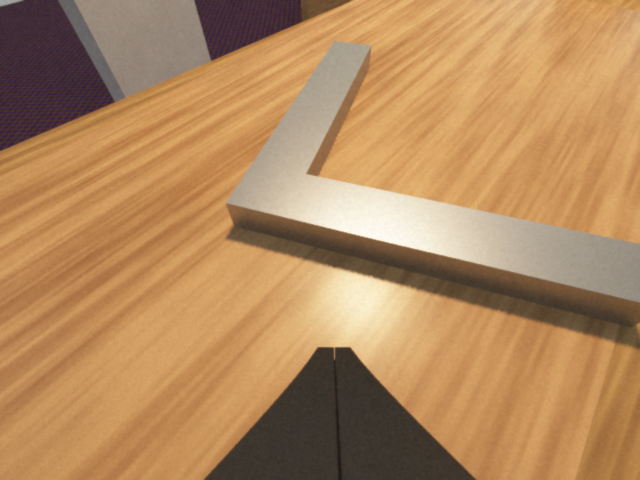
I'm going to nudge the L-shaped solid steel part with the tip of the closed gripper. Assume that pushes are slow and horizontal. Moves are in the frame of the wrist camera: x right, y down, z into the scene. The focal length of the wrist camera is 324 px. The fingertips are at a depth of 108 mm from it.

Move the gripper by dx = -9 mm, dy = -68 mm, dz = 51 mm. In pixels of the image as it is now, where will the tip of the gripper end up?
(310, 182)

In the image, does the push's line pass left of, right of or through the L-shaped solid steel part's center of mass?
Left of it

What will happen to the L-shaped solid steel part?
It slides, and turns clockwise by about 10° (seen from above).

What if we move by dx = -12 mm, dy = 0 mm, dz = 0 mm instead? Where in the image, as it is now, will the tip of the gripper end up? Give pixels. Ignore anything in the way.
(298, 359)
